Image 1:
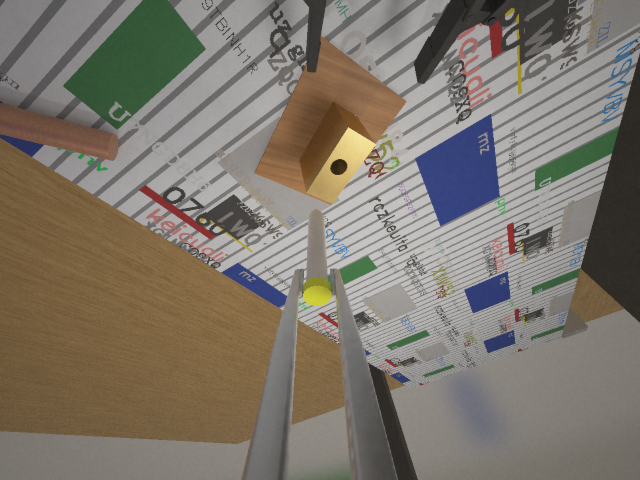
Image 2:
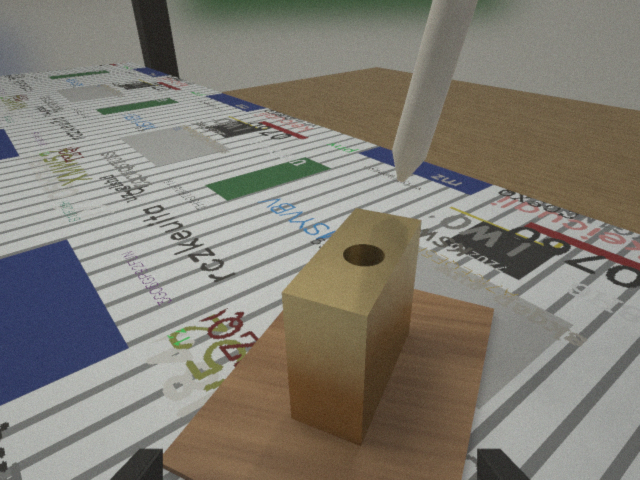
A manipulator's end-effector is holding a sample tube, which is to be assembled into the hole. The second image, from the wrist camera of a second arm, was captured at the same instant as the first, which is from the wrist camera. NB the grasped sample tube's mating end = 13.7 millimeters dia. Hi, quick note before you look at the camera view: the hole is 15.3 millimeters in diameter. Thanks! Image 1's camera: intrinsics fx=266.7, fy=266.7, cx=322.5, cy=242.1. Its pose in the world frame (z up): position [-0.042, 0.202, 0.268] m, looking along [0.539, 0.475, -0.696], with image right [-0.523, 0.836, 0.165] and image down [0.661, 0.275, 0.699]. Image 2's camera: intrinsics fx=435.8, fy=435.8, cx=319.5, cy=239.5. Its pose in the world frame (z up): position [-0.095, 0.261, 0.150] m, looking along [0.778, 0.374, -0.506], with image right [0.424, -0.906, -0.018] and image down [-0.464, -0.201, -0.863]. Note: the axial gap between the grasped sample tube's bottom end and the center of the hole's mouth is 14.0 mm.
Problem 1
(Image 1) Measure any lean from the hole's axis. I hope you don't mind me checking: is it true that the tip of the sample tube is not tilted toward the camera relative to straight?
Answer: Yes
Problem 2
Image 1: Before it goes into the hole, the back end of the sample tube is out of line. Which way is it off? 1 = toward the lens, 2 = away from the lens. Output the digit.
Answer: 1
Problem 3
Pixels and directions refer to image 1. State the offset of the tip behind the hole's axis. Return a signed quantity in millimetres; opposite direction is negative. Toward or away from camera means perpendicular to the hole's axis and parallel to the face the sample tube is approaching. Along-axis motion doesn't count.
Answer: 26
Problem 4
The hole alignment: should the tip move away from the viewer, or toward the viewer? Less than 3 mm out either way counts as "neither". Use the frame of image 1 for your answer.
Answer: Toward
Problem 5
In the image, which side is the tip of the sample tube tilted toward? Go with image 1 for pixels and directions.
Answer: Right
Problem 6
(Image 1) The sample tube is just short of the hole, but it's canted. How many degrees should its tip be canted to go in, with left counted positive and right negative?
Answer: +5.0°
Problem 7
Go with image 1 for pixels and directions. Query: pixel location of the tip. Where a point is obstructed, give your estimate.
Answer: [316, 210]
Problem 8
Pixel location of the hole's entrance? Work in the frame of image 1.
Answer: [338, 167]
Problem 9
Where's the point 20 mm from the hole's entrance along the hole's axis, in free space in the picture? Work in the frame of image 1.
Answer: [344, 179]
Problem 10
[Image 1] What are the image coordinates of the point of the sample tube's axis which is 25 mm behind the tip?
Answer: [316, 225]
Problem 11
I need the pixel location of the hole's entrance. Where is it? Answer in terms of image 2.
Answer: [363, 254]
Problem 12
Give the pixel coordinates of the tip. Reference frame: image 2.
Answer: [401, 179]
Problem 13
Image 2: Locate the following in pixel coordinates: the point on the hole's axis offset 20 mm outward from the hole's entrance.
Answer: [365, 205]
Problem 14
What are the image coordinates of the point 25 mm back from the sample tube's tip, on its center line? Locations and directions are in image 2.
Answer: [418, 123]
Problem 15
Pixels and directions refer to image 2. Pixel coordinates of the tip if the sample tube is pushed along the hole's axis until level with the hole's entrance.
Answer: [398, 210]
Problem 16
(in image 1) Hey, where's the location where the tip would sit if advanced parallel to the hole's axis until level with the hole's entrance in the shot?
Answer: [314, 201]
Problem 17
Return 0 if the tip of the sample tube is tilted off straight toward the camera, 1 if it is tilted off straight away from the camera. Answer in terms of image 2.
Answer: 1
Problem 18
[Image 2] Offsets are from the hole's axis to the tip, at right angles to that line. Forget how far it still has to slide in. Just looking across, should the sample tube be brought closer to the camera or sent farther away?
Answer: closer
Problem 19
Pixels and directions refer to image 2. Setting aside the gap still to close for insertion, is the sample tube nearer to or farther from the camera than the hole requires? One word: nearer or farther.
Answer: farther
